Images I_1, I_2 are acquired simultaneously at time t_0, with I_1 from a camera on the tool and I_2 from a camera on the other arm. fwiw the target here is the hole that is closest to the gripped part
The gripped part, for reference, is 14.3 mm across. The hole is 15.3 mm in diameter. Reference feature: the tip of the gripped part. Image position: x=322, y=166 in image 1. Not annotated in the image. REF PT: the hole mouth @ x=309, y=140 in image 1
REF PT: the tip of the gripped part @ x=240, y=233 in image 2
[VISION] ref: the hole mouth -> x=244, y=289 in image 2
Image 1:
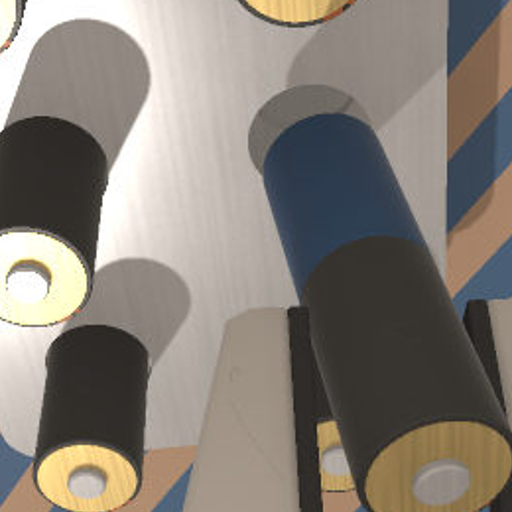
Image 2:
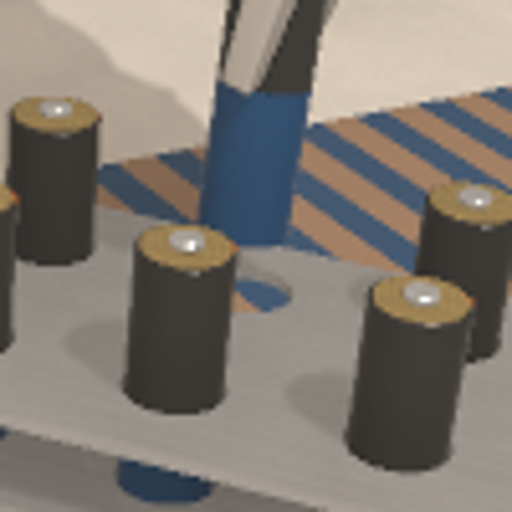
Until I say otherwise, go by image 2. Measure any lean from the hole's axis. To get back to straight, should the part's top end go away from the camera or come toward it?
Toward
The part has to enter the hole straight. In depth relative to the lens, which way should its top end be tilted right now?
Toward the lens
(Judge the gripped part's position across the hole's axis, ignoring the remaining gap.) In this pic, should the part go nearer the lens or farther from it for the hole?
Nearer
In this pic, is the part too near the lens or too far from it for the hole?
Too far
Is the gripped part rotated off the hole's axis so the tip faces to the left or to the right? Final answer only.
Left
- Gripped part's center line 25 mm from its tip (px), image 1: x=371, y=298
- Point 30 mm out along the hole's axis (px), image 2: x=263, y=109
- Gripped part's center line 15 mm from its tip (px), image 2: x=255, y=139
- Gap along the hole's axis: 8.8 mm
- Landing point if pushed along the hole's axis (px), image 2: x=235, y=284
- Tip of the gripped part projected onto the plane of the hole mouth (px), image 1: x=317, y=127
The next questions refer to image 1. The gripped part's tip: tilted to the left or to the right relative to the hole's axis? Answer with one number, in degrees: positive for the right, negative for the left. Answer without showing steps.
-7
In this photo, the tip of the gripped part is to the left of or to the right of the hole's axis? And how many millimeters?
1.1 mm right
